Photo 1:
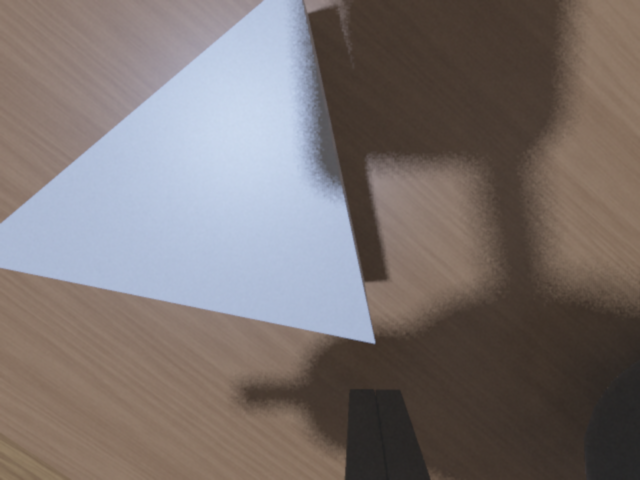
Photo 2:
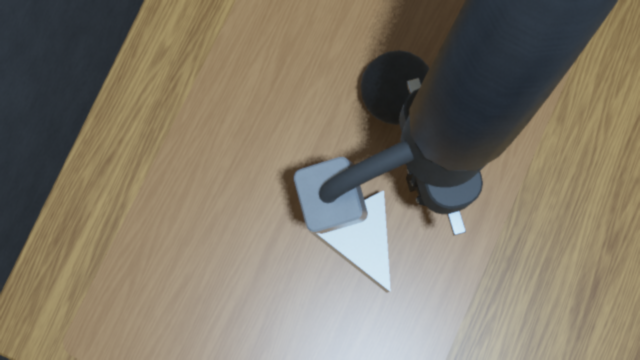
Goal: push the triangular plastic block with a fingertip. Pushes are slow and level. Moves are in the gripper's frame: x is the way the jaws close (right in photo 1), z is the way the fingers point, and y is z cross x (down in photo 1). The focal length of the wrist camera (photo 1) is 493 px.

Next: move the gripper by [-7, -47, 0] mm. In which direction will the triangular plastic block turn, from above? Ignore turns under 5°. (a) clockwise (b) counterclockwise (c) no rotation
b
